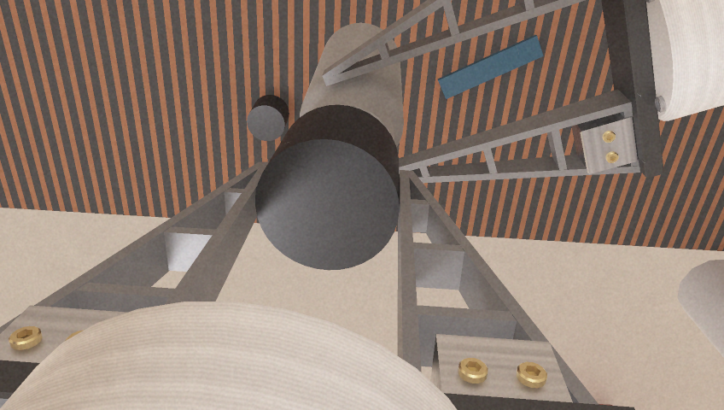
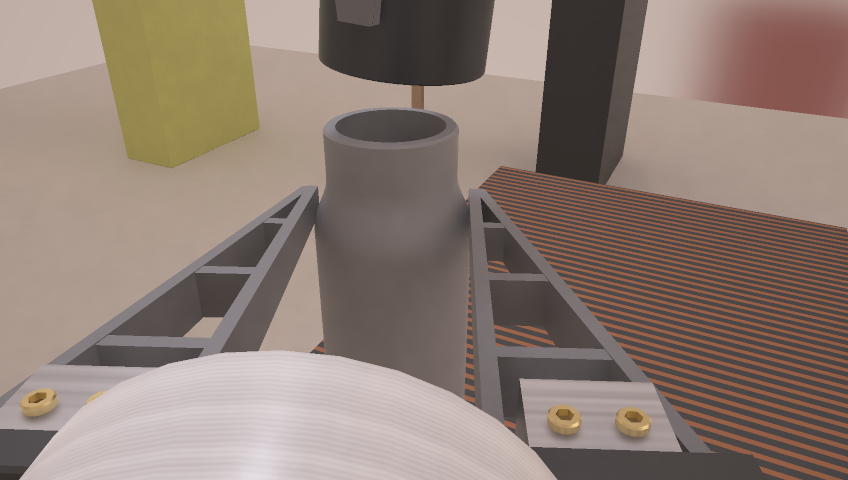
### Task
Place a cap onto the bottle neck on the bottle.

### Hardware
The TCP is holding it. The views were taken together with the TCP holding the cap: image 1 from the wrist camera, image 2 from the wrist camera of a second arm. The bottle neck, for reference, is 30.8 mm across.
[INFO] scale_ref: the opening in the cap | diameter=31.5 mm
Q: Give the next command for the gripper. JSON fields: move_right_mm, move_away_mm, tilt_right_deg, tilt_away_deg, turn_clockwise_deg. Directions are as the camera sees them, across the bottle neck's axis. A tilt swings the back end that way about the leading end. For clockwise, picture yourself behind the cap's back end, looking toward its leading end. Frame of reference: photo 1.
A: {"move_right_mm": 1.8, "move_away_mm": 2.1, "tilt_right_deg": 2, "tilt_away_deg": 5, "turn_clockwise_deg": 0}
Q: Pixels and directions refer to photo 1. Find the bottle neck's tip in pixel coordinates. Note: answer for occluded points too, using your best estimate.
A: (346, 151)
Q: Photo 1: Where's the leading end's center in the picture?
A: (339, 163)
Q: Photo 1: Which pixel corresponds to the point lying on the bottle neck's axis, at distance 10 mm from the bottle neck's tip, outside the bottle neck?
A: (344, 165)
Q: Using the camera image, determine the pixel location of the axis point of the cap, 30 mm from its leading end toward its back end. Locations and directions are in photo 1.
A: (327, 205)
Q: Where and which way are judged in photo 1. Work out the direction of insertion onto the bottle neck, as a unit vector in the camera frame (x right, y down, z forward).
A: [0.04, -0.51, 0.86]
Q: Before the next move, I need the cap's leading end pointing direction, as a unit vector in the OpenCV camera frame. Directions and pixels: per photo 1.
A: [0.06, -0.42, 0.90]
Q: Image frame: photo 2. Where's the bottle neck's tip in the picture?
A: (391, 124)
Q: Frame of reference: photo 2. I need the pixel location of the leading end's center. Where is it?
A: (402, 63)
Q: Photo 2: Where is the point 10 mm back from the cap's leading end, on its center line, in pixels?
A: (406, 15)
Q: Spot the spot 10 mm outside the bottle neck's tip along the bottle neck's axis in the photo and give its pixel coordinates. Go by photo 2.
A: (390, 80)
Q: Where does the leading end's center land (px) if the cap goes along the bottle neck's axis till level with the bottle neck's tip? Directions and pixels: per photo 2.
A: (403, 124)
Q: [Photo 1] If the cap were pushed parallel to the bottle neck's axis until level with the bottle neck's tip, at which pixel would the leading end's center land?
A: (342, 144)
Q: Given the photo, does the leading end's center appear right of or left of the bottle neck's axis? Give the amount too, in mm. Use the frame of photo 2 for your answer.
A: right, 2.8 mm
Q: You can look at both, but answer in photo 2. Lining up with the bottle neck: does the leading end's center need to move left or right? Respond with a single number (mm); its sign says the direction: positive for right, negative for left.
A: -2.8
